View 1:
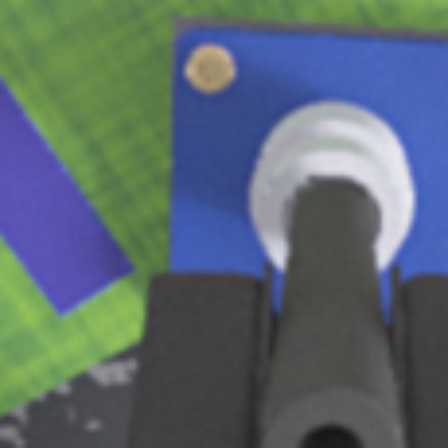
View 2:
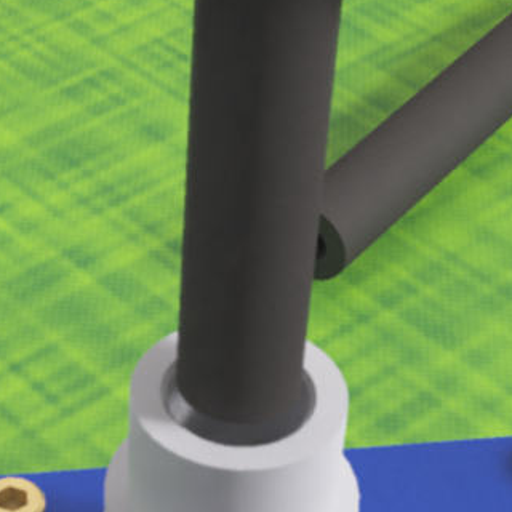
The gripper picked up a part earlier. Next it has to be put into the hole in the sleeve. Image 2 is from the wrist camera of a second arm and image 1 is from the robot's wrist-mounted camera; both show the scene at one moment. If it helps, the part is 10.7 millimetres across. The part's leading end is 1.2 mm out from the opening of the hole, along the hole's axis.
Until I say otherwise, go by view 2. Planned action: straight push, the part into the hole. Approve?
Yes. It's lined up and straight, so guide it straight in.
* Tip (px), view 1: [331, 221]
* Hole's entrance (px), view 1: [331, 221]
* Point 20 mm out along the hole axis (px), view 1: [330, 261]
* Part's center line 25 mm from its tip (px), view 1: [331, 273]
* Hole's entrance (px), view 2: [238, 392]
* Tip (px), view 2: [238, 380]
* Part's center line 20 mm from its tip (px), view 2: [252, 193]
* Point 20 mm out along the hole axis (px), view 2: [252, 207]
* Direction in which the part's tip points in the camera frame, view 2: [0.04, 0.75, 0.65]
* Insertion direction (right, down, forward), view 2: [0.04, 0.75, 0.65]
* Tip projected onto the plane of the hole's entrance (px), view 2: [237, 390]
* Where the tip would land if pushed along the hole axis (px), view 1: [331, 219]

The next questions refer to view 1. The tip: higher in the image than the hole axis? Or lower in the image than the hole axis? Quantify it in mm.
0 mm
